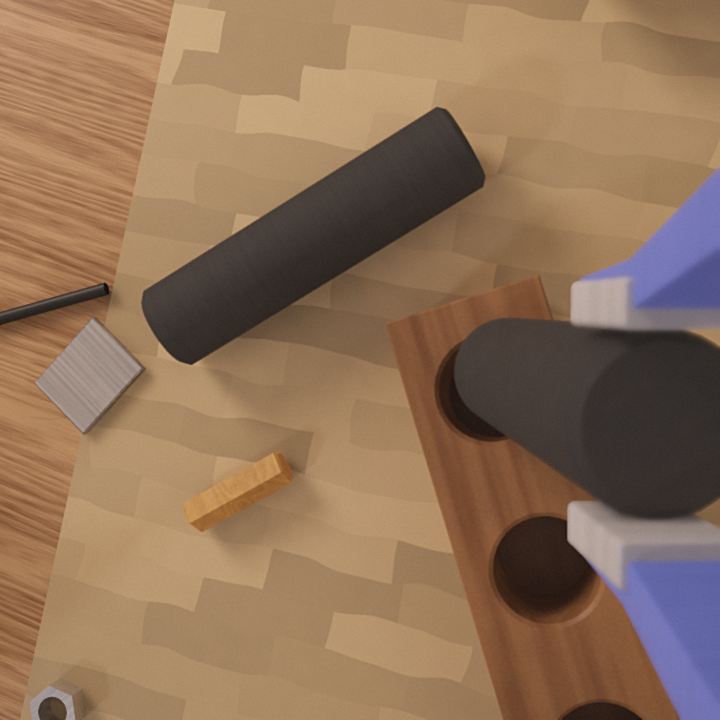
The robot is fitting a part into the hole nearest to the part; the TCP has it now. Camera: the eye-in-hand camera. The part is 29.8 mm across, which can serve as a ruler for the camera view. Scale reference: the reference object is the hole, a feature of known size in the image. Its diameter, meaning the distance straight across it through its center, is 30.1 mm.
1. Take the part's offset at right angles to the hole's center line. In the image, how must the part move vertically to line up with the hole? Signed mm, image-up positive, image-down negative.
-5 mm
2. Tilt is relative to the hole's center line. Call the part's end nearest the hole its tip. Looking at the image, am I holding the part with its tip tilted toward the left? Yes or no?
Yes
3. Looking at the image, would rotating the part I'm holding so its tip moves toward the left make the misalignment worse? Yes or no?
Yes
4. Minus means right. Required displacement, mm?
4 mm
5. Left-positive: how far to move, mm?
4 mm
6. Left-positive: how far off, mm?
-4 mm
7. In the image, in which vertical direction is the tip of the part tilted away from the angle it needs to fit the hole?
Up
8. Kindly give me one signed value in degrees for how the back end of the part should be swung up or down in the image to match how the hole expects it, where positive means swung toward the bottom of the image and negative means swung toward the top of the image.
-6°
